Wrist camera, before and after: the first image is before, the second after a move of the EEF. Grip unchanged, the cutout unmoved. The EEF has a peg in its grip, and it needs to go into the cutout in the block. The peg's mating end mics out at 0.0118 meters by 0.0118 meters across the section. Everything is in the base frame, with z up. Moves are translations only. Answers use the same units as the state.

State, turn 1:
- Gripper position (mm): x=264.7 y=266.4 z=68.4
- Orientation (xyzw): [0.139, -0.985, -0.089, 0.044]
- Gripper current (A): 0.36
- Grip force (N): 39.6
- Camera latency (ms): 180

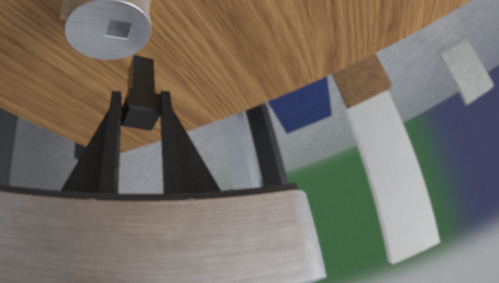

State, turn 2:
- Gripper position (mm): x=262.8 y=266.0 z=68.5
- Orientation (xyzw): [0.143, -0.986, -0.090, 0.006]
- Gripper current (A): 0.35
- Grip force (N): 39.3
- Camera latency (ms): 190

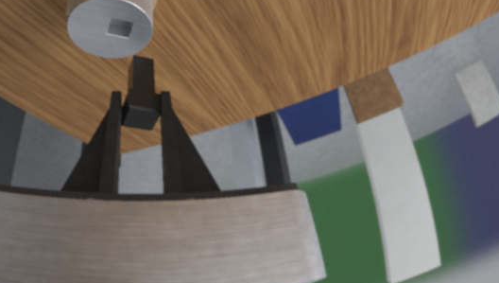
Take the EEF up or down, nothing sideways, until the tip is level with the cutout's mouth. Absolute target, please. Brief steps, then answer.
Now at x=262.8 y=266.0 z=68.5
Move by x=0.0 y=0.0 z=-10.4
x: 262.8 + 0.0 = 262.8
y: 266.0 + 0.0 = 266.0
z: 68.5 - 10.4 = 58.1
Answer: x=262.8 y=266.0 z=58.1
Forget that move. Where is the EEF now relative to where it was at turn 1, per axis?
x=-1.9 y=-0.4 z=0.1
